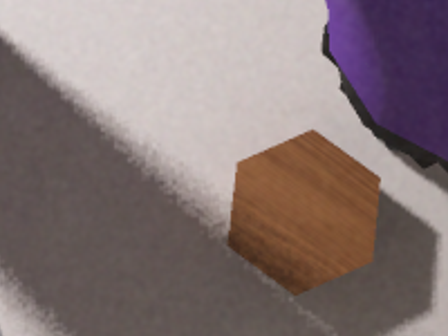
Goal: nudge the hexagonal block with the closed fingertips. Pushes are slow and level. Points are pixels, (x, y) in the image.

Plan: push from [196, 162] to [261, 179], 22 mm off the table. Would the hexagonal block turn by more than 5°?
Yes.
